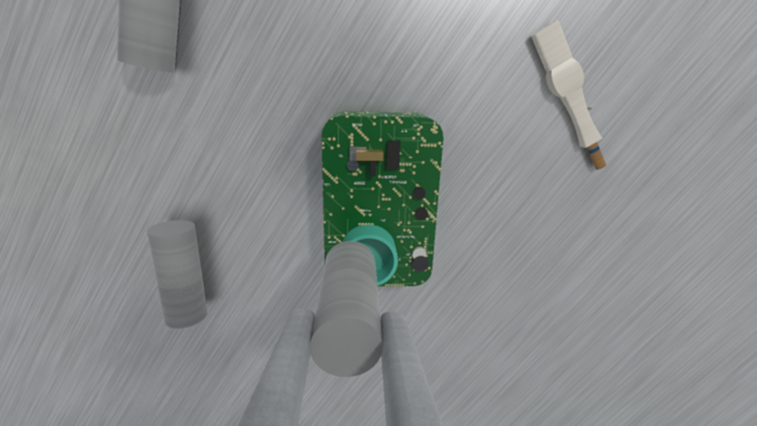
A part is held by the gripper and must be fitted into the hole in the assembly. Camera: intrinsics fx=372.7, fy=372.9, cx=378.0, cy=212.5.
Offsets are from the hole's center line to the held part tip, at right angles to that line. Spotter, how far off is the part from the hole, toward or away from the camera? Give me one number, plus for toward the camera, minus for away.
+4.1 mm
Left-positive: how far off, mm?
6.8 mm
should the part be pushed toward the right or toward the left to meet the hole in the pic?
toward the right
